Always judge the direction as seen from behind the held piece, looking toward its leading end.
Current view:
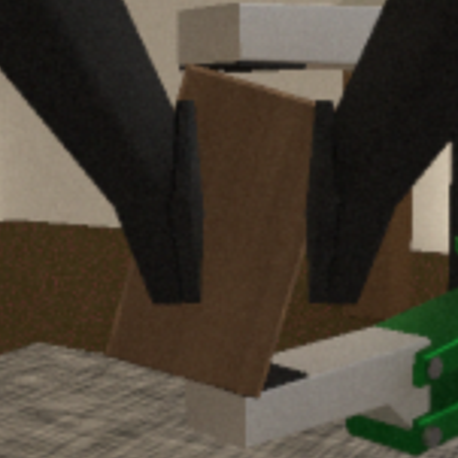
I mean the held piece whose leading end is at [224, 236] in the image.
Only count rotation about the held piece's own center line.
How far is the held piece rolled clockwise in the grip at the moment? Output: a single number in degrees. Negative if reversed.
-17.2
